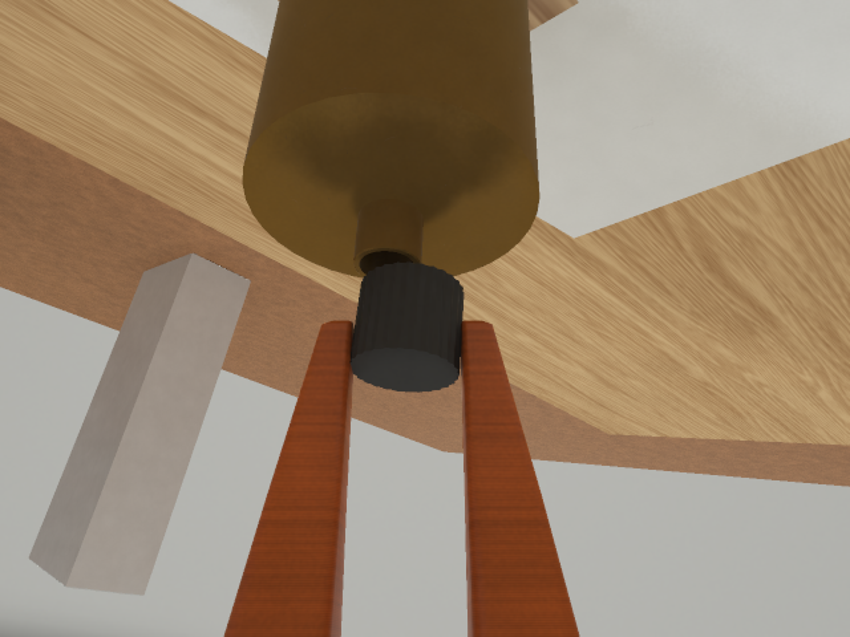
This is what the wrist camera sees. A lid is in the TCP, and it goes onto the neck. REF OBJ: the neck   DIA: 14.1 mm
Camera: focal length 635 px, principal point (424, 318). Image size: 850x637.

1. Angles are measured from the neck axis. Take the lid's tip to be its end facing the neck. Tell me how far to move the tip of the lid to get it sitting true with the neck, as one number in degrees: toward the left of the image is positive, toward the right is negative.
2.5°
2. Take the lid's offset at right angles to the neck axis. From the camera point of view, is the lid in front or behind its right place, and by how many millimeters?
In front, 2.0 mm
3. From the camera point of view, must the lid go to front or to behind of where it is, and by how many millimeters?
To behind, 2.0 mm
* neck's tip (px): (387, 266)
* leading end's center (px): (412, 290)
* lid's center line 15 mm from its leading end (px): (405, 359)
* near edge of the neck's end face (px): (387, 247)
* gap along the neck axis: 6.5 mm
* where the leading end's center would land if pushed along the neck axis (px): (413, 263)
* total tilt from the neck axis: 2.5 degrees
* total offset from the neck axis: 5.7 mm
